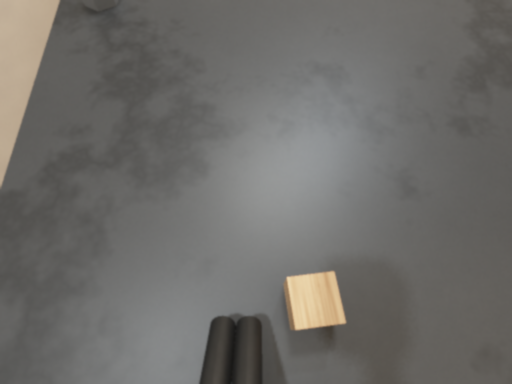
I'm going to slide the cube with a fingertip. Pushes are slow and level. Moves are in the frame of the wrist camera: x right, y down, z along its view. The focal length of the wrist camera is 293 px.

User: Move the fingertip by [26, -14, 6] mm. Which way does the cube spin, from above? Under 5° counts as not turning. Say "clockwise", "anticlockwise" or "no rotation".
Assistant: clockwise

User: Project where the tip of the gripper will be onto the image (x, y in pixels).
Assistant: [293, 285]

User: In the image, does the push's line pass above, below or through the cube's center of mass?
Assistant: Above it
